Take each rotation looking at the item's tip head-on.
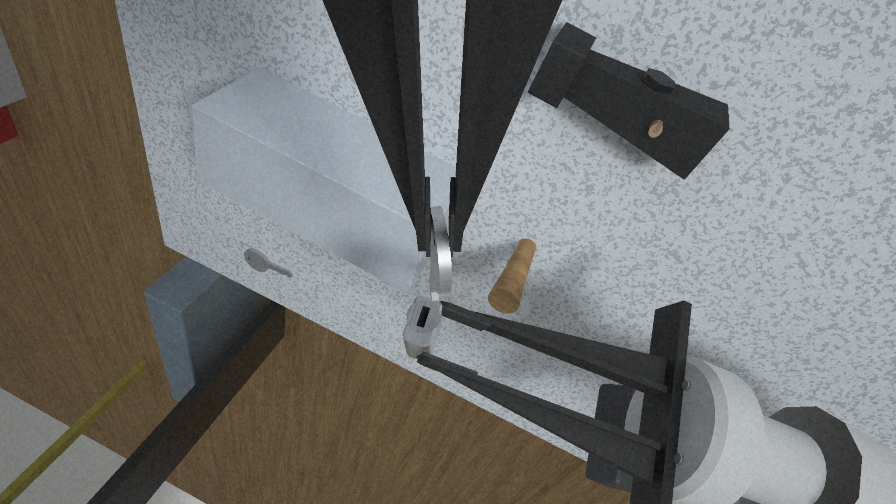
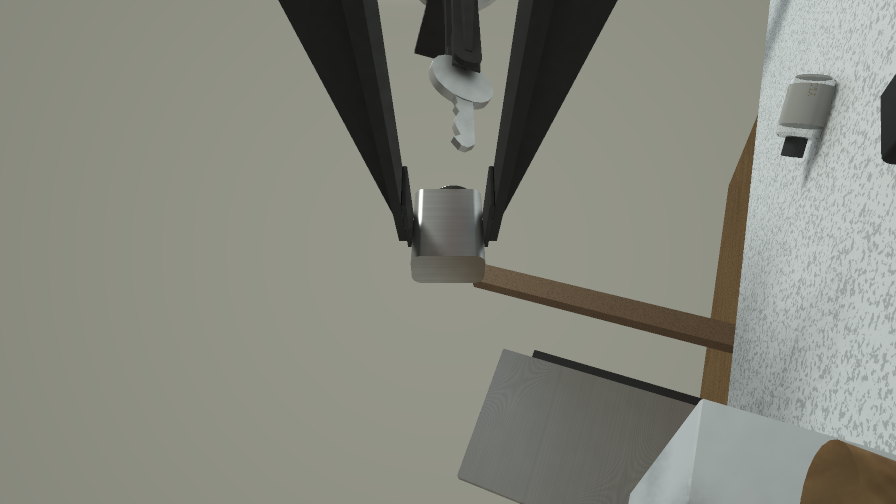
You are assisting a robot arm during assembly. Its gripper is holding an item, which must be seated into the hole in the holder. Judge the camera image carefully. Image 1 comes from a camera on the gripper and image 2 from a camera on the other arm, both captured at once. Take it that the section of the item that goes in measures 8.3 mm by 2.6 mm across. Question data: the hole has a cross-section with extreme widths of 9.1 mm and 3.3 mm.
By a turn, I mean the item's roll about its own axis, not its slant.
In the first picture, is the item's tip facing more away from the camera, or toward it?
away

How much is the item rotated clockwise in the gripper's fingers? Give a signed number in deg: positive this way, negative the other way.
9
